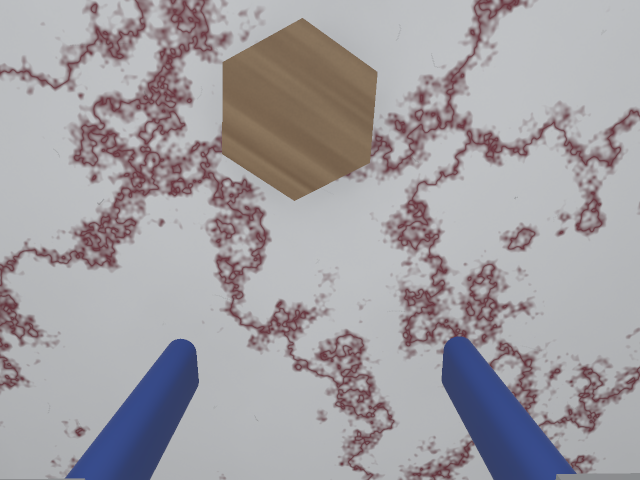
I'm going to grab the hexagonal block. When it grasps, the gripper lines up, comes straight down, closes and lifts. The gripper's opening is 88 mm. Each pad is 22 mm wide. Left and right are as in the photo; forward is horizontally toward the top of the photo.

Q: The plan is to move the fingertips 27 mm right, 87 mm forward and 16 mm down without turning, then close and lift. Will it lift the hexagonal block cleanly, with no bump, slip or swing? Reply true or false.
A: false
